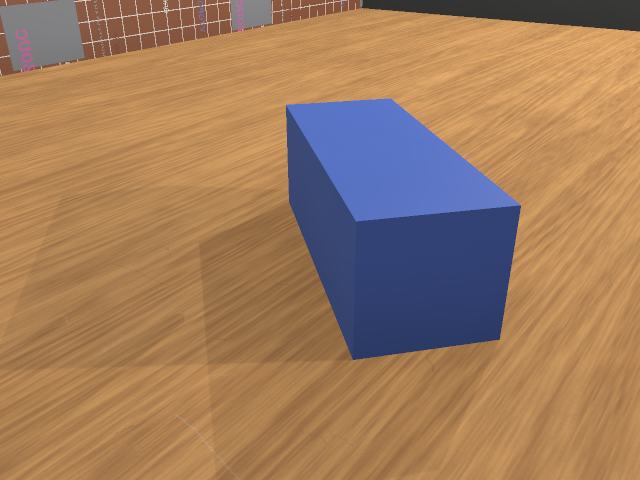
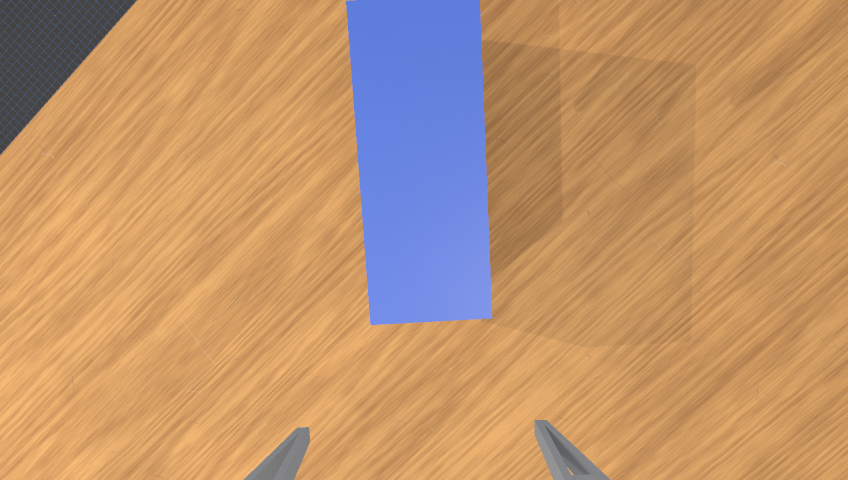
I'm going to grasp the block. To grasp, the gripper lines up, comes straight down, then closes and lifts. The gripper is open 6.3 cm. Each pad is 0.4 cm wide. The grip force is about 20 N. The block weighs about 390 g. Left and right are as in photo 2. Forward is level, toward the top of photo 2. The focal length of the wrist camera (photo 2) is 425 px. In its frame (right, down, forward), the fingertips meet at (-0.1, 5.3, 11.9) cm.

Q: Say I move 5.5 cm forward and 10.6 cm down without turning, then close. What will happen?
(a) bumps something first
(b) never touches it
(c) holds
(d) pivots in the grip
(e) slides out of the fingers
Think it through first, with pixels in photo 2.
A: Open fingertips: (361, 215) and (484, 211)
Their height above the table: 2.7 cm
Way in: clear.
The fingers overlap it by 2.7 cm from their tips.
Width at the pads: 5.5 cm
Once gripped, the pads press on it head-on.
Weight: about 390 g
Center of mass: (422, 169), 2.2 cm horizontally from the middle of where it's gripped
The pads can hold that.
Answer: c

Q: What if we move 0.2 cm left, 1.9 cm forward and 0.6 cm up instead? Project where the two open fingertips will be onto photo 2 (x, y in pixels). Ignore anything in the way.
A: (293, 380) and (535, 373)

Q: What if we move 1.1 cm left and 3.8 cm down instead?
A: (308, 374) and (479, 369)
